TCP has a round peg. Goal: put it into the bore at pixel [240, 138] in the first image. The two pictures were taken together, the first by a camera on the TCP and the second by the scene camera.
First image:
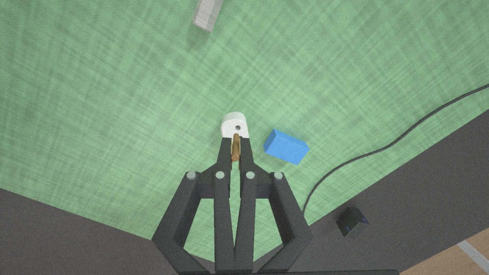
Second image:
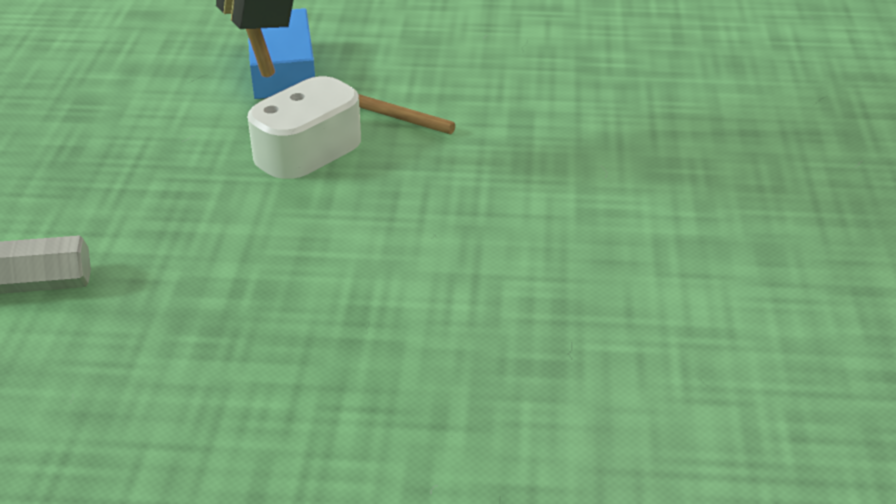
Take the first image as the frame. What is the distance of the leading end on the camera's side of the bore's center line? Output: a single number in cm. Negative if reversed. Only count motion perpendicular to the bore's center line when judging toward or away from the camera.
+1.10
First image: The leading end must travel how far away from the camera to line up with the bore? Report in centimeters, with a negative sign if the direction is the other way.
+1.10
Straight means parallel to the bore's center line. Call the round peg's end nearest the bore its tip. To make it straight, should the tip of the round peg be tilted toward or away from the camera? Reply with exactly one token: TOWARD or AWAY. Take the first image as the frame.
TOWARD
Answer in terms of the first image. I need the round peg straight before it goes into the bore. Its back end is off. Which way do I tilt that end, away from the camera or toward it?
Away from the camera.
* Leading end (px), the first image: x=236, y=135
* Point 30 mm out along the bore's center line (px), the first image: x=240, y=157
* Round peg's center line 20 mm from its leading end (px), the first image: x=235, y=144
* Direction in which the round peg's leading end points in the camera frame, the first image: [-0.03, -0.32, 0.95]
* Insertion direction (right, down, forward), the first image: [-0.04, -0.49, 0.87]
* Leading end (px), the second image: x=268, y=73
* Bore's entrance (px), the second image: x=297, y=96
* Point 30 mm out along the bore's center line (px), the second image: x=289, y=16
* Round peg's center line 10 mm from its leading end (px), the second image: x=260, y=48
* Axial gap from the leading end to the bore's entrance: 1.43 cm
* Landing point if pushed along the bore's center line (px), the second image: x=272, y=111
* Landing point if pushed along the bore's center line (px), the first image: x=236, y=127
